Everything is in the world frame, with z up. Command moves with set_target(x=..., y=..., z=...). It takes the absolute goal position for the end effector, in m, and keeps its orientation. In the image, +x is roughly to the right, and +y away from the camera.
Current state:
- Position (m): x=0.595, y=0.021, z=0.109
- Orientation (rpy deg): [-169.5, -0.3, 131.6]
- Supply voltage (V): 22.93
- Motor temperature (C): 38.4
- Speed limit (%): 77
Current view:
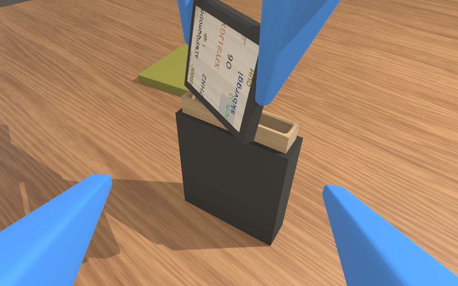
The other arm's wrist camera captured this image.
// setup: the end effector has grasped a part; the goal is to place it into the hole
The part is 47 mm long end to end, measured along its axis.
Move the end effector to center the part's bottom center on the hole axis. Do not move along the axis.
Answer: set_target(x=0.605, y=0.028, z=0.109)
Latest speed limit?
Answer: 77%
